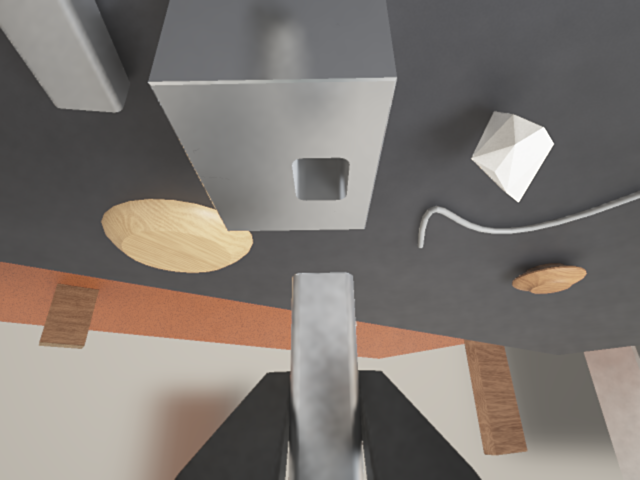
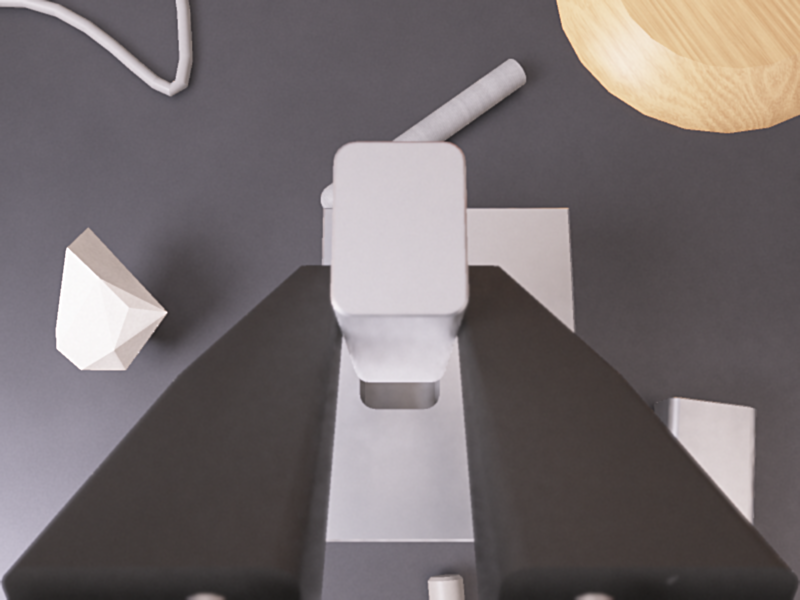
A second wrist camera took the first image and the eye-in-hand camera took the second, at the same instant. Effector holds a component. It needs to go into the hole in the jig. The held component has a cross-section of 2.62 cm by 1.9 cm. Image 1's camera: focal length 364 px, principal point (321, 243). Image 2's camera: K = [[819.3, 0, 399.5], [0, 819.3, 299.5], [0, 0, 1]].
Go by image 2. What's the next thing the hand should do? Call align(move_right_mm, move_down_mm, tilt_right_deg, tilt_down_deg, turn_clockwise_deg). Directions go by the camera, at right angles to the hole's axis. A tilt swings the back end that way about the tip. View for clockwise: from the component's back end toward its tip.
align(-0.1, -0.2, 0, 0, 0)
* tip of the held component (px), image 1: (322, 286)
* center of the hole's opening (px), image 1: (321, 181)
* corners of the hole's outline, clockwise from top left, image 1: (291, 158), (350, 157), (346, 200), (296, 200)
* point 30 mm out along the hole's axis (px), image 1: (322, 251)
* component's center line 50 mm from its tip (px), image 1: (325, 457)
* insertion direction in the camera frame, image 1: [-0.01, -0.90, 0.43]
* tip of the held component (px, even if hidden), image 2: (400, 321)
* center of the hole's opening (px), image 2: (399, 355)
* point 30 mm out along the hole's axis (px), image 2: (399, 332)
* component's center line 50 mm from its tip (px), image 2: (399, 249)
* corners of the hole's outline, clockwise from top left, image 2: (360, 303), (439, 303), (440, 409), (359, 409)
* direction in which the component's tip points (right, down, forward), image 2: [0.00, 0.24, 0.97]
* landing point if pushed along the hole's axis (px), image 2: (400, 356)
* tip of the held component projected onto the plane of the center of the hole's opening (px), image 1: (320, 180)
